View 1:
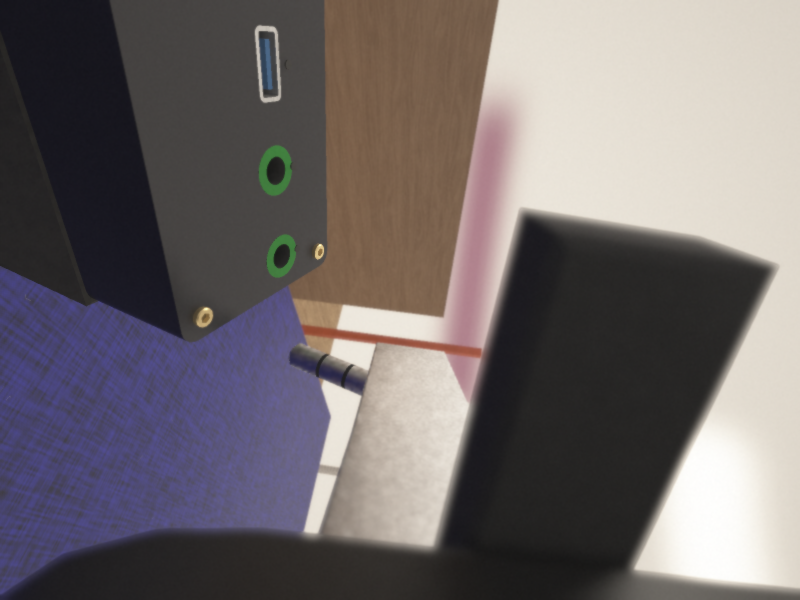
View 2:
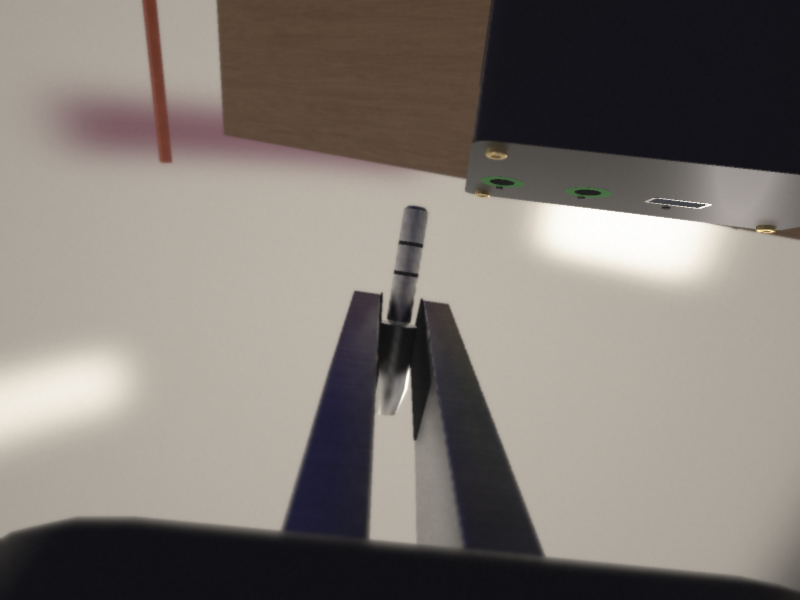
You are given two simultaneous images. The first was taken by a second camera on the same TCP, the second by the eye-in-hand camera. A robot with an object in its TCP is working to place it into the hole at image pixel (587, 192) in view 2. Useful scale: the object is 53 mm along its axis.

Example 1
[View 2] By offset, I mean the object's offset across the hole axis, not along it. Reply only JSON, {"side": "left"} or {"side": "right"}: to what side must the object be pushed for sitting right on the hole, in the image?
{"side": "right"}

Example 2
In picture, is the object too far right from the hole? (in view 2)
No

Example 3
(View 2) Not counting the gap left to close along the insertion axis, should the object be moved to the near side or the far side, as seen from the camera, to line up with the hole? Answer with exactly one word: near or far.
far

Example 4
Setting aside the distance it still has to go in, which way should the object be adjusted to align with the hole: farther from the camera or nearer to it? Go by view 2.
Farther
